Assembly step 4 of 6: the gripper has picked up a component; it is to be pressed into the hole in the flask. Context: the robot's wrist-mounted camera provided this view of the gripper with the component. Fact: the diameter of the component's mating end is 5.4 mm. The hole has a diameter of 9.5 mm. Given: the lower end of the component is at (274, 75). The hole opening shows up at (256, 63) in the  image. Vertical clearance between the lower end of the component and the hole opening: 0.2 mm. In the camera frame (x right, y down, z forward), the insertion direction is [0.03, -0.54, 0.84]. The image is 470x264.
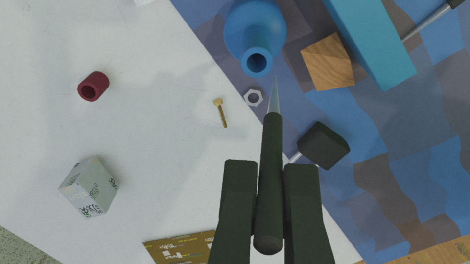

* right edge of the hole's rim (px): (266, 61)
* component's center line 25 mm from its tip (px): (273, 101)
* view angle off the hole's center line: 20°
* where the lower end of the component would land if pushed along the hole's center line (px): (274, 75)
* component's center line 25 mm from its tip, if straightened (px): (279, 99)
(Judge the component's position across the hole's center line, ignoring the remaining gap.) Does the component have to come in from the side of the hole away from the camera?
Yes
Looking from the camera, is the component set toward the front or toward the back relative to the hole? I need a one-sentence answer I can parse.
It is set toward the back.
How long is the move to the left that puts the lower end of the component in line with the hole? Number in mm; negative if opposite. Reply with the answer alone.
+8
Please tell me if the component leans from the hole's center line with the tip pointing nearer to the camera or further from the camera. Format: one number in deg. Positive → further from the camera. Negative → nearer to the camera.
-2
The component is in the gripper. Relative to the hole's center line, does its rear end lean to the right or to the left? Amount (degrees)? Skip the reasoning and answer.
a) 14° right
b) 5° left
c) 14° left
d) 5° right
b
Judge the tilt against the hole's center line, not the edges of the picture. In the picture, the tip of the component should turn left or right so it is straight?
left
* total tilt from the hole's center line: 5°
